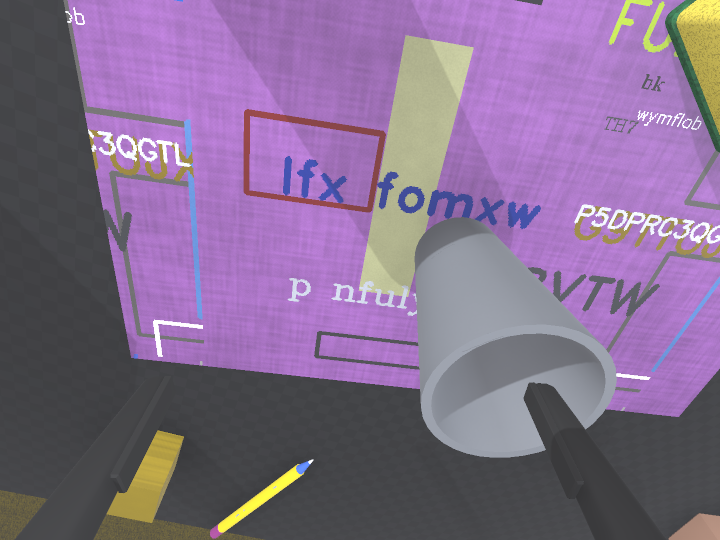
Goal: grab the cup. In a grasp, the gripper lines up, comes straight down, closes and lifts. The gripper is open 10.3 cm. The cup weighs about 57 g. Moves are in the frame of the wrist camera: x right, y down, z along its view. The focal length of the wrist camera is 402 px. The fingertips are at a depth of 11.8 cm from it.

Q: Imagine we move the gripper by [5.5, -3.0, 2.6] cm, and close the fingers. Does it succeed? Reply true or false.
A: false

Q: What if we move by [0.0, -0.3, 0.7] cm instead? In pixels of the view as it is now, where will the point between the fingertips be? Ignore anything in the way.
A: [351, 370]

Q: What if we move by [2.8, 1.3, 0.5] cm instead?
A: [444, 423]

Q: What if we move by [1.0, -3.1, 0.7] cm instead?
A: [383, 279]

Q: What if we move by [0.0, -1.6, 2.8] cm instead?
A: [352, 319]
